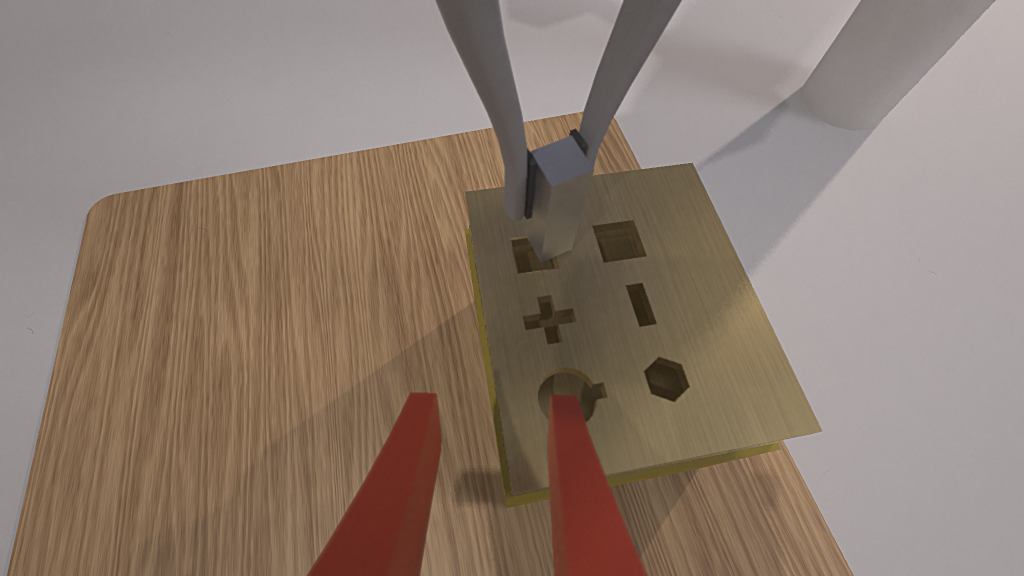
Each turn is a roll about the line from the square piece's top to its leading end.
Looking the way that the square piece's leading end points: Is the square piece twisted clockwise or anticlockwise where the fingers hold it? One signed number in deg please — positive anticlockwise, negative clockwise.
0
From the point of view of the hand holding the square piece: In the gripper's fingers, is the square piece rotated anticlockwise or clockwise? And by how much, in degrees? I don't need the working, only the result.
0 degrees
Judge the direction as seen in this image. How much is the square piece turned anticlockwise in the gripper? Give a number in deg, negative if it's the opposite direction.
0
